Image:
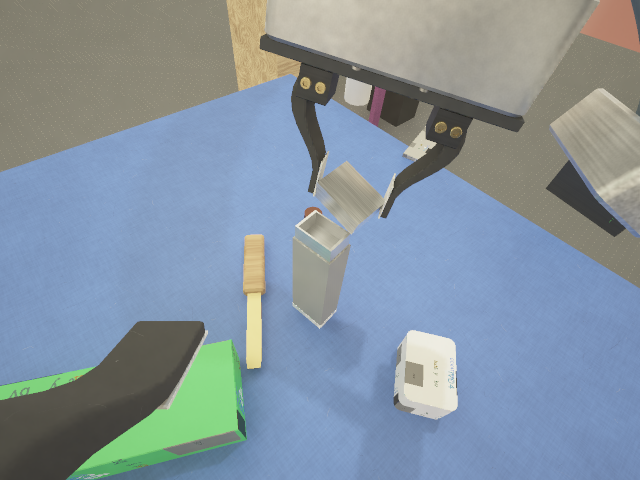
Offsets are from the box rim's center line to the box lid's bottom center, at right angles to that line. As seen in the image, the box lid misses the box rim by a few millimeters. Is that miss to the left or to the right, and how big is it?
To the right, 13.1 mm

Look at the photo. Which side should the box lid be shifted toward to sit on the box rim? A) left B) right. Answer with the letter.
A

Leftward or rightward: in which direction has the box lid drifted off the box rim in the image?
Rightward

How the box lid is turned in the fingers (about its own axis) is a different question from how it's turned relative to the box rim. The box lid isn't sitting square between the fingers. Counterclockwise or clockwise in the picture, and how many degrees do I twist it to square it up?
Counterclockwise, 28°

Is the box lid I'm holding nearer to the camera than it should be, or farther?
It's farther than it should be.

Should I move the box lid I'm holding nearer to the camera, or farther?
I should move it nearer.

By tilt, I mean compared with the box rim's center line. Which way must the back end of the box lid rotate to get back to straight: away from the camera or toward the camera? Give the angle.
Away from the camera, 17°

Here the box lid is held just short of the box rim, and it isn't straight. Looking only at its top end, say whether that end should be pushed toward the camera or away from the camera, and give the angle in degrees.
Away from the camera, 17°

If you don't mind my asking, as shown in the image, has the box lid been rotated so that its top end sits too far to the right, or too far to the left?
Its top end sits 9° too far to the right.

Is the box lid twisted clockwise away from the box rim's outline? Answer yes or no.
Yes

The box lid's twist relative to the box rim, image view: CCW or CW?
CW
